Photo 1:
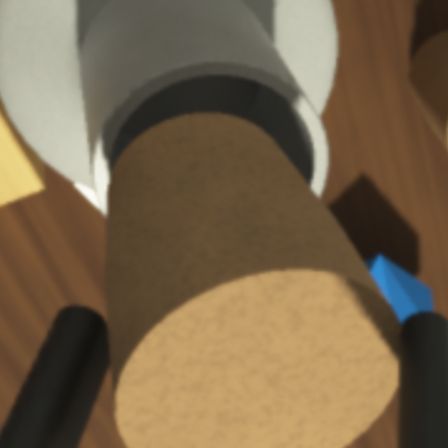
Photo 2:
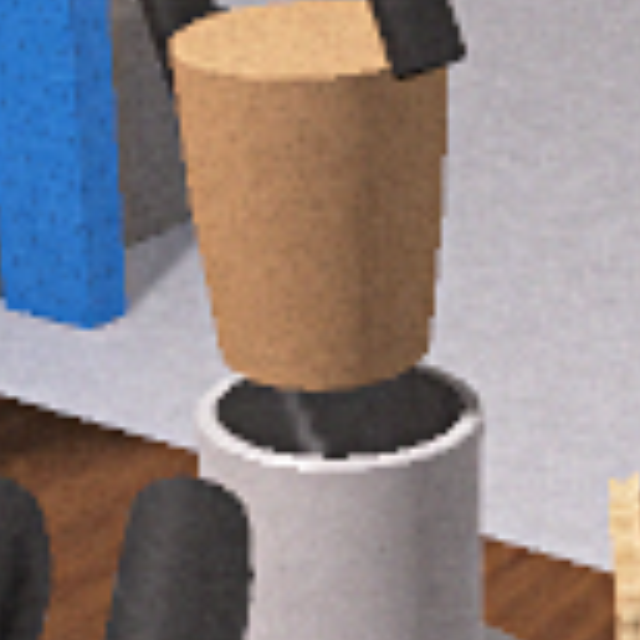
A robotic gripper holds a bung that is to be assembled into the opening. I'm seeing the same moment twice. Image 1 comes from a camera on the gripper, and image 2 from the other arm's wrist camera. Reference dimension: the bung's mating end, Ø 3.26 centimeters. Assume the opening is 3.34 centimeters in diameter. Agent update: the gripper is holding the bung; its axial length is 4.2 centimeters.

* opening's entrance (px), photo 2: x=339, y=405
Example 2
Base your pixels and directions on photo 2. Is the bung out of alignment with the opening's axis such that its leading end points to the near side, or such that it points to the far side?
far side
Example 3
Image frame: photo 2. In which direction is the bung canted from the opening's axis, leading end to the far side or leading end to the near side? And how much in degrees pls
3.4° to the far side
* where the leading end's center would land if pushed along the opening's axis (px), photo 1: x=193, y=171
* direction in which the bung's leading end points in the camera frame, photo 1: [-0.34, -0.59, 0.73]
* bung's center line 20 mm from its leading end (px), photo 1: x=229, y=274
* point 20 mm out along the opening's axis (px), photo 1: x=239, y=237
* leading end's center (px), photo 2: x=325, y=343
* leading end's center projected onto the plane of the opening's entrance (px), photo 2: x=326, y=397
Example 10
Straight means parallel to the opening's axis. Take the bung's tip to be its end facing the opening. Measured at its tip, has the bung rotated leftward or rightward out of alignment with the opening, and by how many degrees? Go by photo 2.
Rightward, 1.7°
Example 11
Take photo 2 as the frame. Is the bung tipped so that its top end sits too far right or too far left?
left
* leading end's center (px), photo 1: x=201, y=195
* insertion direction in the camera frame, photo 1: [-0.32, -0.55, 0.77]
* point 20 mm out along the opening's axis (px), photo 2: x=337, y=263
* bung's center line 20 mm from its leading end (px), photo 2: x=318, y=202
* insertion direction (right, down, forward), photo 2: [0.01, 0.93, 0.37]
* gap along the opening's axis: 8 mm
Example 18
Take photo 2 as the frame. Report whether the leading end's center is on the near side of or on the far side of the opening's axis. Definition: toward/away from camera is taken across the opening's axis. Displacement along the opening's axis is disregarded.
far side
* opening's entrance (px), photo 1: x=215, y=172
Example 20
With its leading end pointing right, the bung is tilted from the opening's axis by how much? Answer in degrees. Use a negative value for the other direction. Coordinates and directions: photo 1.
-0.7
